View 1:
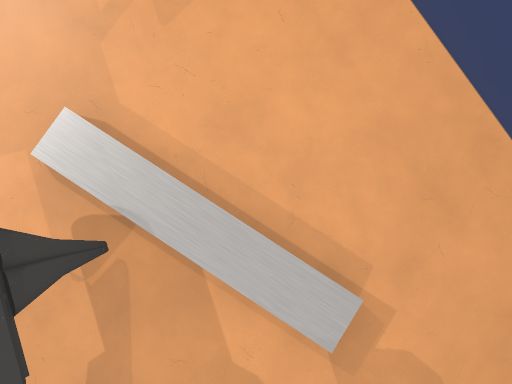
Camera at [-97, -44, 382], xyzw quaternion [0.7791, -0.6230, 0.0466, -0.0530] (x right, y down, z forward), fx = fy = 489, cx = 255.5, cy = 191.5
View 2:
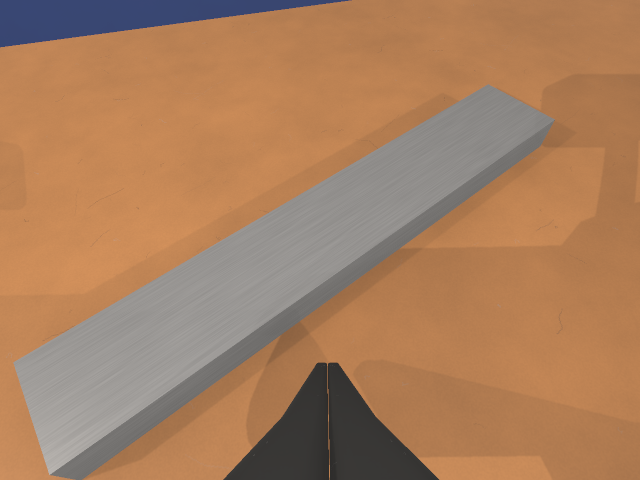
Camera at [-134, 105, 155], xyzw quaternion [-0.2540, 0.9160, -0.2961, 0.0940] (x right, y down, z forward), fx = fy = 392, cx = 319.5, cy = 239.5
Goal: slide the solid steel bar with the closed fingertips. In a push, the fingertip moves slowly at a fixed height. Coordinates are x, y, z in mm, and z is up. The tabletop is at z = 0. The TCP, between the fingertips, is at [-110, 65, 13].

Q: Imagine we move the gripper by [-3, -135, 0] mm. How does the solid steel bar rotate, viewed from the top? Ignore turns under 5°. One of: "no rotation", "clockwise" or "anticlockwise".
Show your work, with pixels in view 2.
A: The push goes from [327, 368] to [461, 152].
In view 2, it goes mostly up.
The center of mass is at [340, 228]. Projected to the push's height, it's at [340, 223].
The push's line passes right of the center of mass.
Pushing up, right of the center of mass, turns it counterclockwise.
Answer: anticlockwise
